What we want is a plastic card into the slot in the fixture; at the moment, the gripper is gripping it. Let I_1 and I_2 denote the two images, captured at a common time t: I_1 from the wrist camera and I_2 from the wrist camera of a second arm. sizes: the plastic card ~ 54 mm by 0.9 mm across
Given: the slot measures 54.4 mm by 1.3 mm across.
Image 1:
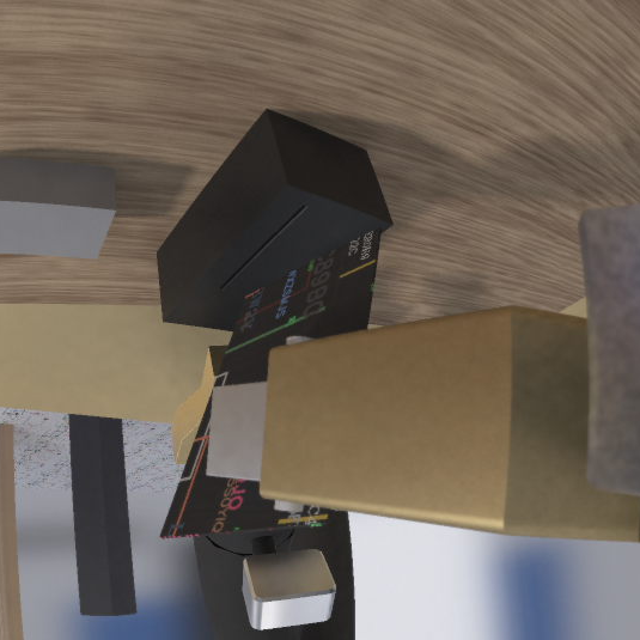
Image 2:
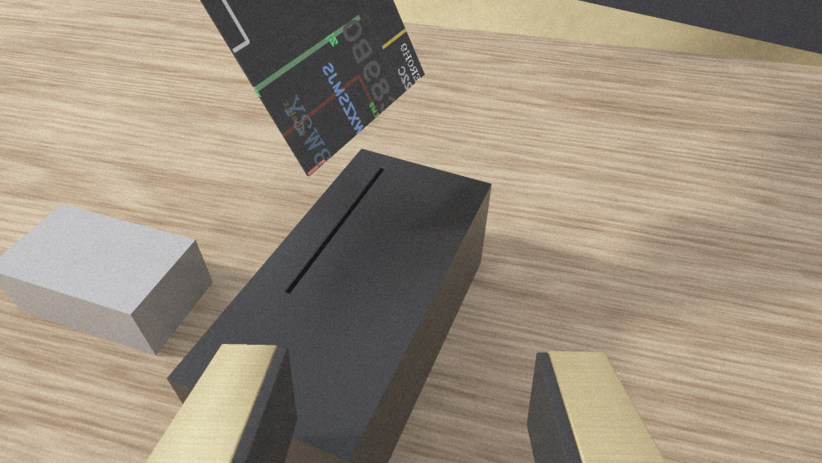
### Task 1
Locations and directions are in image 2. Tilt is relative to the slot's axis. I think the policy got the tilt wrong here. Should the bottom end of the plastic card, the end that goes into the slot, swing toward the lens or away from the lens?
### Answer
away

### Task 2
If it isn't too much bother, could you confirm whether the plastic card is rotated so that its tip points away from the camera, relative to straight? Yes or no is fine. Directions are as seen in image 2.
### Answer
No

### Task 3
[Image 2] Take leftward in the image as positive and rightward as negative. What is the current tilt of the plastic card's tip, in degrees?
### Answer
-22°

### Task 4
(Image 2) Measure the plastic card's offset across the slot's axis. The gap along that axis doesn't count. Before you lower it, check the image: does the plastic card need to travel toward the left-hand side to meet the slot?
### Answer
Yes

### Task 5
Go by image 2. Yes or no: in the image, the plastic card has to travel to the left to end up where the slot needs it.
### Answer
Yes

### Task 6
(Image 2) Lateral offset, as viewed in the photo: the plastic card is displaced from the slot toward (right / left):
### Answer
Right

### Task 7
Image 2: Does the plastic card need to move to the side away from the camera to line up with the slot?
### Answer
No

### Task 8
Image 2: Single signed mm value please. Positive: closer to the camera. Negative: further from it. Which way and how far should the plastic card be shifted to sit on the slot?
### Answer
19.8

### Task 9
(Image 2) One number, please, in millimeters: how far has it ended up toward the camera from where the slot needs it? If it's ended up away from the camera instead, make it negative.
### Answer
-19.8 mm
